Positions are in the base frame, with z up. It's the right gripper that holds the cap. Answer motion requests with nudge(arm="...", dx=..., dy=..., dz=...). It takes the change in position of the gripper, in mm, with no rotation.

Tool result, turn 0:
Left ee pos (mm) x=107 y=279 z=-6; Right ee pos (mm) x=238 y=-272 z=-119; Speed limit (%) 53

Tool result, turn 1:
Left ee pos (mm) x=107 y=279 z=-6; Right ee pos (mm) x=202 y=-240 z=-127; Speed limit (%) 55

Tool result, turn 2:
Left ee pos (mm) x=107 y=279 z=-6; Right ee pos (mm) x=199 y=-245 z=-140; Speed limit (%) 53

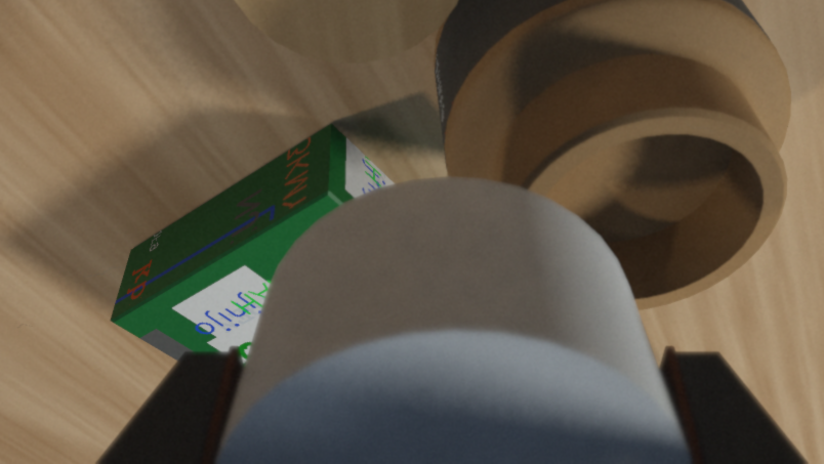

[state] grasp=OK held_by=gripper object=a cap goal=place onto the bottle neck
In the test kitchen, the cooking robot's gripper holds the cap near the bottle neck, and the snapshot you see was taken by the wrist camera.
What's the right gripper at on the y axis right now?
-245

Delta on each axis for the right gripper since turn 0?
x=-39 y=27 z=-21

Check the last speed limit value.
53%
